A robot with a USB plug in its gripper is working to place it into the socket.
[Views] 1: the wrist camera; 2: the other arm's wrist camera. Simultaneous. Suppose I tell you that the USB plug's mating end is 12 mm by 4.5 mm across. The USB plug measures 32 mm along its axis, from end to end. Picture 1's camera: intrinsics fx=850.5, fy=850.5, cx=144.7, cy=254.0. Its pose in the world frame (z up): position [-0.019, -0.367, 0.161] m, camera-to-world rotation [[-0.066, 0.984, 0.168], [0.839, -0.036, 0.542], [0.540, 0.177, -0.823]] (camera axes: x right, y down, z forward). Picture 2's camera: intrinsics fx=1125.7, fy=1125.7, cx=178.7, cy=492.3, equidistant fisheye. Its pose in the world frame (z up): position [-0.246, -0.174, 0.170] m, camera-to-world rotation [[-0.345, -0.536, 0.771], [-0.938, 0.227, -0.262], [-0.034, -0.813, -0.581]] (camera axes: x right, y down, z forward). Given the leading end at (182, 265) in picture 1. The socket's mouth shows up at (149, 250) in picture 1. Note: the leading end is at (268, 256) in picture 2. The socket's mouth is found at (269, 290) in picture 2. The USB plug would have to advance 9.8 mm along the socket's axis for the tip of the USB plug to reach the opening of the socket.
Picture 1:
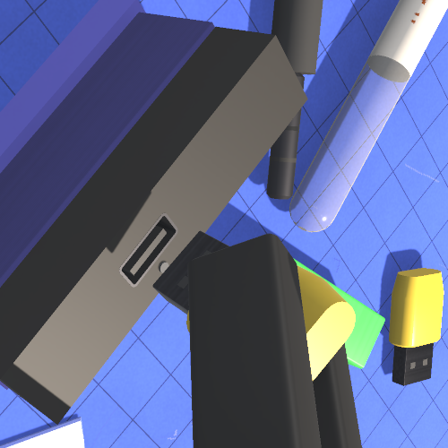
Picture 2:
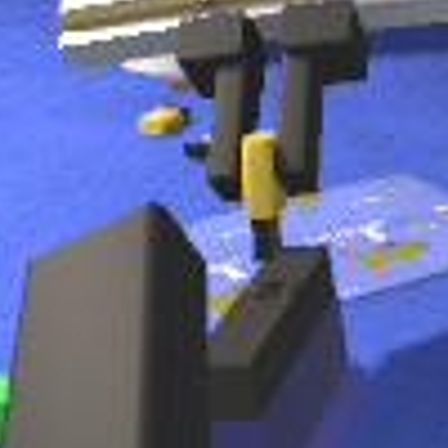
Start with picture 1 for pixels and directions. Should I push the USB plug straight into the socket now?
Not yet. Swing the USB plug's rear end 5° toward the top of the picture and 7° further from the camera, pivoting on its leading end. Twist it 2° clockwise, as seen from its rear end. Shift the USB plug 1 mm further from the camera. Then slide it straight in.

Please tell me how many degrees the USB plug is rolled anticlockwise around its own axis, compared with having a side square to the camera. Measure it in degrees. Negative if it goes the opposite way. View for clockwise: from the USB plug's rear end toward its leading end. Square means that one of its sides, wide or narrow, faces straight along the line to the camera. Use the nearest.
-12
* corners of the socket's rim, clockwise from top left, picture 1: (163, 214), (176, 231), (134, 285), (120, 269)
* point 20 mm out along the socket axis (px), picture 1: (232, 287)
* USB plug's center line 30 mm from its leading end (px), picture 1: (305, 340)
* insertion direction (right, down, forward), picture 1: [-0.64, -0.29, 0.71]
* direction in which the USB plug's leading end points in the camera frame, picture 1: [-0.52, -0.33, 0.79]
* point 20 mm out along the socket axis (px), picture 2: (256, 221)
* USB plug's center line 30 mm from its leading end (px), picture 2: (261, 145)
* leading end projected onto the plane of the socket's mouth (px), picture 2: (274, 289)
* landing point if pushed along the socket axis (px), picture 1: (144, 248)
